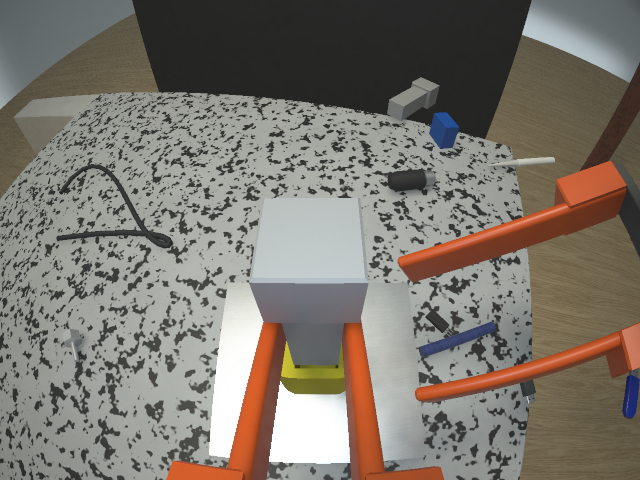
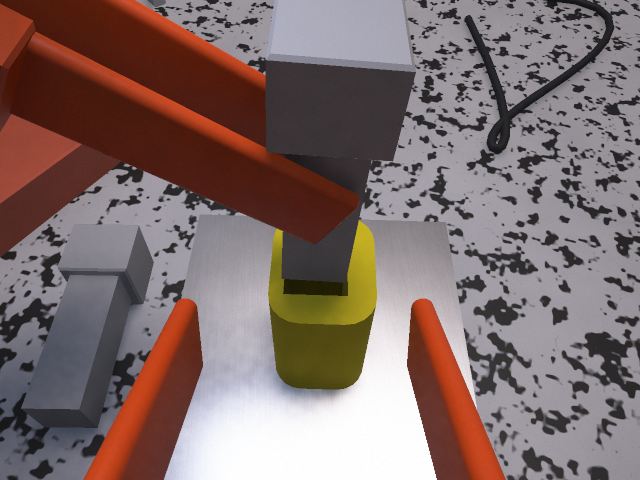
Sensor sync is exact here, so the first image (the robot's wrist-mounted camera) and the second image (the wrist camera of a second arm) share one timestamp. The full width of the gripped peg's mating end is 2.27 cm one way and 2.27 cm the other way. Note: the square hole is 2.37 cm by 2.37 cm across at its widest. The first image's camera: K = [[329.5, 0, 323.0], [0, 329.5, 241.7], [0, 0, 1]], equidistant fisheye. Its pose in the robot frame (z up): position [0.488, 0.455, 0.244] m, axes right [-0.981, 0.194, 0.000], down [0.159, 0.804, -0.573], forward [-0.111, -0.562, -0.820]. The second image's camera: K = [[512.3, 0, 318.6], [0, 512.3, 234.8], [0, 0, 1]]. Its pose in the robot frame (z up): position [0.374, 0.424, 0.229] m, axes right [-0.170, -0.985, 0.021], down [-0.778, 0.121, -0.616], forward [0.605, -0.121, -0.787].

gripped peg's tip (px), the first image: x=316, y=344
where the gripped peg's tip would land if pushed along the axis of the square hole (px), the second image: x=314, y=268
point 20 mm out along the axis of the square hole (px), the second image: x=317, y=235
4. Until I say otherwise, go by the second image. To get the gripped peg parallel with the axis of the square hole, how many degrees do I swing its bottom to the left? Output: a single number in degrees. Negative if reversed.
-3
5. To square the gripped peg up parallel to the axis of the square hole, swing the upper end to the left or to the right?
left
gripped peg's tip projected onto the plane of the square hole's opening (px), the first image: x=316, y=349
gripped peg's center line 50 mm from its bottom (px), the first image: x=313, y=300
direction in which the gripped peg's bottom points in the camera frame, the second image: [-0.07, 0.62, 0.78]
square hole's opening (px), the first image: x=316, y=347
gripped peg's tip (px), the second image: x=314, y=254
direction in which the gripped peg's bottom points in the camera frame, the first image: [0.00, 0.62, 0.79]
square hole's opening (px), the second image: x=316, y=268
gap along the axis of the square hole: 9 mm
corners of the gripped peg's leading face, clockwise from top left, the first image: x=295, y=324, x=337, y=324, x=338, y=365, x=293, y=364
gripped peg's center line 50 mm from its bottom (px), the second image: x=326, y=153
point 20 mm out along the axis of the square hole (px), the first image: x=315, y=336
